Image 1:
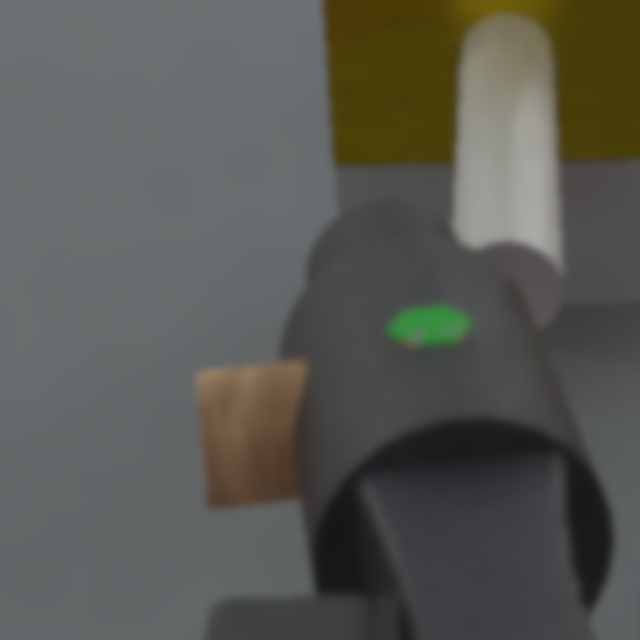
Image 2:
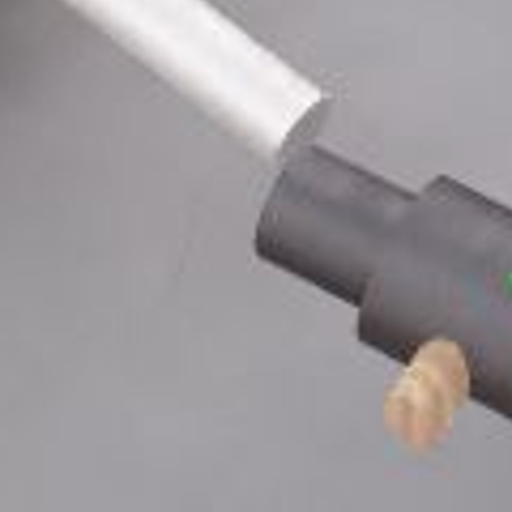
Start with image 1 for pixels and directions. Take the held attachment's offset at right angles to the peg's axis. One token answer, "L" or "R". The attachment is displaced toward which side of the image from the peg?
L

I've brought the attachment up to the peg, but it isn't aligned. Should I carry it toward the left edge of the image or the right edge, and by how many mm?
The right edge, 12.3 mm

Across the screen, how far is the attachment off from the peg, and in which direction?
12.3 mm to the left

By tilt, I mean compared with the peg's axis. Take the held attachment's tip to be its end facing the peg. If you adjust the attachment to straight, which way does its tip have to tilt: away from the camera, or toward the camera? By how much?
Toward the camera, 5.4 degrees

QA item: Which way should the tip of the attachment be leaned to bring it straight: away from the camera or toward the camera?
The tip should be leaned 5.4° toward the camera.

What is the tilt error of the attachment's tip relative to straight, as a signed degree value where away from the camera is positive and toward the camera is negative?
+5.4°

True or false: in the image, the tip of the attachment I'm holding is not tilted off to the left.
False

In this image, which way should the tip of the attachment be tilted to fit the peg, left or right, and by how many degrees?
Right, 9.5 degrees

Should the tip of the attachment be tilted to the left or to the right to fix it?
The tip should be tilted to the right.

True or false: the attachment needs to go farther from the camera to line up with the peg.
True

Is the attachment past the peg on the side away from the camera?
No
